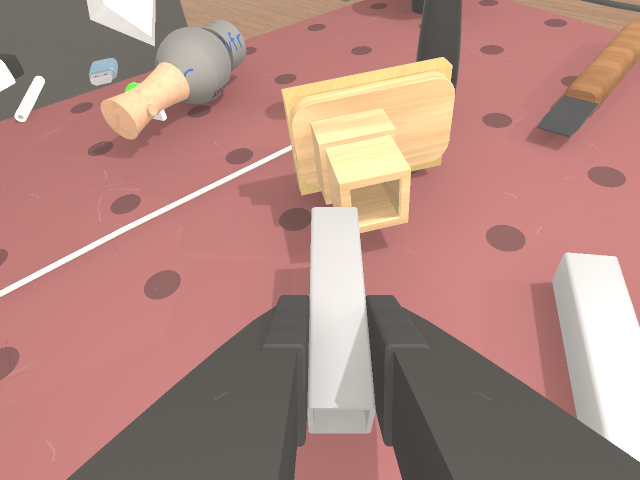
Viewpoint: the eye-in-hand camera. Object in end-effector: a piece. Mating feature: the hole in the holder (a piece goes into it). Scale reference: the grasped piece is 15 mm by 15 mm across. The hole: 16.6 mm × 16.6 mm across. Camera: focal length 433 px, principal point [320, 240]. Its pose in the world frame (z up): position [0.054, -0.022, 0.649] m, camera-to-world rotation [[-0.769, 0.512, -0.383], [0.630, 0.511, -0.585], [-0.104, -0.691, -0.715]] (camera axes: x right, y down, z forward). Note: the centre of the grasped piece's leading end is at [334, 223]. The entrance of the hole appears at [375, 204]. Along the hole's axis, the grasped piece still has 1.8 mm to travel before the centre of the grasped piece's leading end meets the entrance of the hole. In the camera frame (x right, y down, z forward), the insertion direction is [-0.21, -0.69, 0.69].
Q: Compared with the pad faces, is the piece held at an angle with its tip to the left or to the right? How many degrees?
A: 0°
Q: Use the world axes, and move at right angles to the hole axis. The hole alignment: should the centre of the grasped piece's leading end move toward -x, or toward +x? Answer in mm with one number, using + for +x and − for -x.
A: -13.5
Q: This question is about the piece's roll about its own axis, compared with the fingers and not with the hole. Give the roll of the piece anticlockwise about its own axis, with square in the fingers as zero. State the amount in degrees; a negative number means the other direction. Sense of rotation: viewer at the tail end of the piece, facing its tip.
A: 0
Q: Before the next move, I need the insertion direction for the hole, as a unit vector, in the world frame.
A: [-0.46, -0.89, 0.00]
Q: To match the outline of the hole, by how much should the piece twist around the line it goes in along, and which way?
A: Anticlockwise, 6°.
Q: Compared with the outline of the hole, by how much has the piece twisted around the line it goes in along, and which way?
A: Clockwise, 6°.
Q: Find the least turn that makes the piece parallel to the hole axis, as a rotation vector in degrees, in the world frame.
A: [0, 0, 12]
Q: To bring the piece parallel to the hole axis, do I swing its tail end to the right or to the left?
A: Right
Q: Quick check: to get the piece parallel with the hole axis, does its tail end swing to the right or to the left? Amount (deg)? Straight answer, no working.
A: Right, 12°
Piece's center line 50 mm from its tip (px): [338, 359]
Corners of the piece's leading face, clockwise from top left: [311, 207], [357, 207], [355, 239], [312, 239]
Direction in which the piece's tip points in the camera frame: [0.00, -0.72, 0.70]
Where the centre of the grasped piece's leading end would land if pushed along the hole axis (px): [332, 220]
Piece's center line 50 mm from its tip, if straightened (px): [379, 353]
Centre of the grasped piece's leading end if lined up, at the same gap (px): [377, 208]
